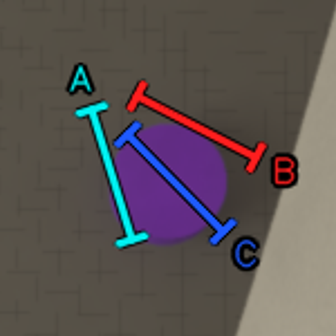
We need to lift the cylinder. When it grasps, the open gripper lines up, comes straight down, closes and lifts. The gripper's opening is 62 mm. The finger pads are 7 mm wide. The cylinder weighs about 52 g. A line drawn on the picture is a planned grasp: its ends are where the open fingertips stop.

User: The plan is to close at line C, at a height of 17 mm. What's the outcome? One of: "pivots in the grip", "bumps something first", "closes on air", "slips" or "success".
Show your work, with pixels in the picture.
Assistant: Open fingertips: (127, 134) and (223, 231)
Way in: clear.
The fingers overlap it by 11 mm from their tips.
Width at the pads: 50 mm
Once gripped, the pads press on it head-on.
Weight: about 52 g
Center of mass: (166, 186), 4 mm horizontally from the middle of where it's gripped
The pads can hold that.
Answer: success
